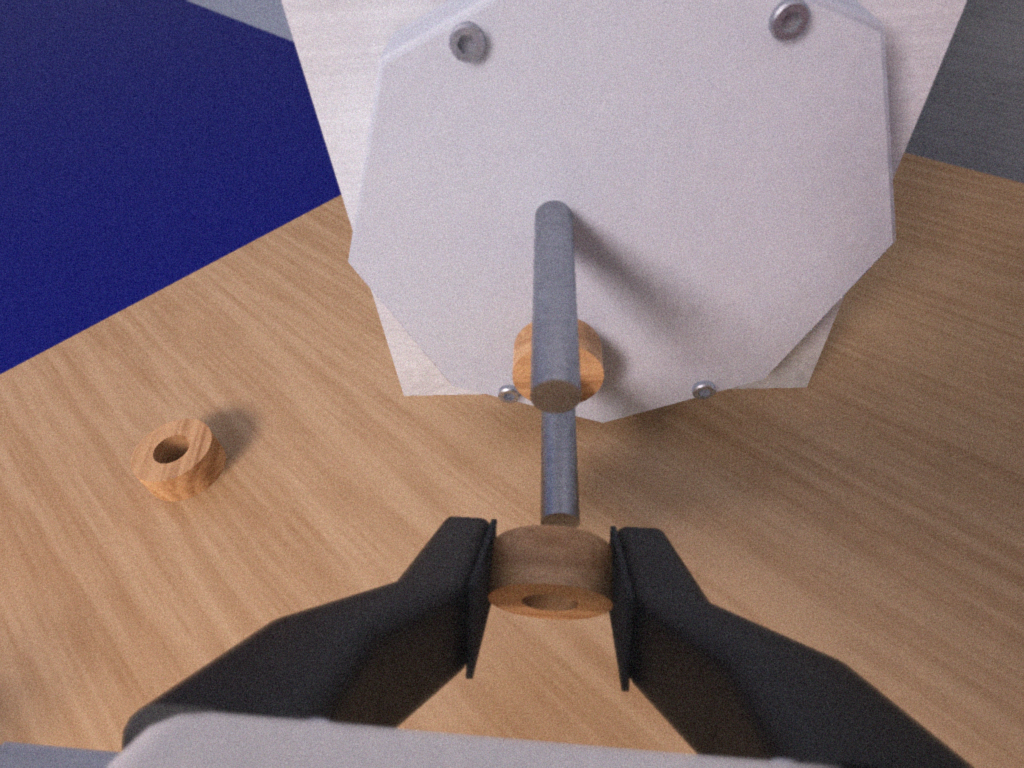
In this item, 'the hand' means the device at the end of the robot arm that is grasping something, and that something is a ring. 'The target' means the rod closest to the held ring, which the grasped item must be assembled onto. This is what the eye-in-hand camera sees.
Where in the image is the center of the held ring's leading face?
(552, 547)

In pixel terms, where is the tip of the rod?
(560, 523)

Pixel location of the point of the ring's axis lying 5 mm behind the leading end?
(551, 575)

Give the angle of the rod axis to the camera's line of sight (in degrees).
60°

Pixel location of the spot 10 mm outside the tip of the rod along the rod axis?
(560, 573)

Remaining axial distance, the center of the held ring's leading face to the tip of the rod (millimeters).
6.3 mm

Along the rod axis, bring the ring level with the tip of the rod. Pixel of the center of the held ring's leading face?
(552, 515)

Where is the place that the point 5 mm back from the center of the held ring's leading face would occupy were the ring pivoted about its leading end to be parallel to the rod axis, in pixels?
(552, 574)

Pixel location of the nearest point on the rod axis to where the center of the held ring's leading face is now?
(560, 554)

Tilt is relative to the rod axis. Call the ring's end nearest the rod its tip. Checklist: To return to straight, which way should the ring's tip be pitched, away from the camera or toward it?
The tip should be pitched 7° away from the camera.

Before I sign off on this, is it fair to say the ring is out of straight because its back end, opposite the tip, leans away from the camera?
Yes

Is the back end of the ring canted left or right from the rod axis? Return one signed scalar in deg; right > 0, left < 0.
-3

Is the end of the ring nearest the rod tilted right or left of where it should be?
right

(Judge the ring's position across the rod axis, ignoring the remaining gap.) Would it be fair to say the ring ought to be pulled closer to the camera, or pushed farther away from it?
pushed

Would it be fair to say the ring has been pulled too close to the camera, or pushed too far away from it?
pulled
